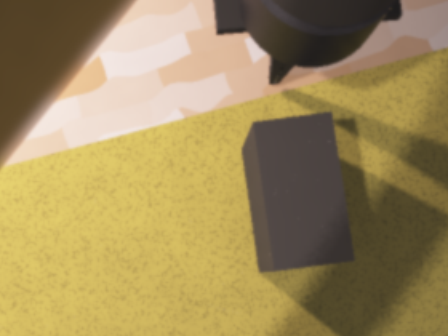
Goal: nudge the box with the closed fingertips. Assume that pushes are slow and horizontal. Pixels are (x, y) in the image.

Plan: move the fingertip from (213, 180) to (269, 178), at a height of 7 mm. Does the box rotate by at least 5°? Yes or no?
Yes
